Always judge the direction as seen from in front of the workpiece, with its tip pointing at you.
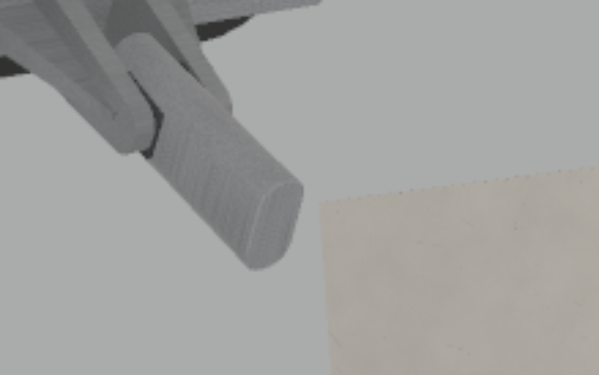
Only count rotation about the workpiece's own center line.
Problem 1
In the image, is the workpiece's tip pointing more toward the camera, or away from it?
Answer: Toward
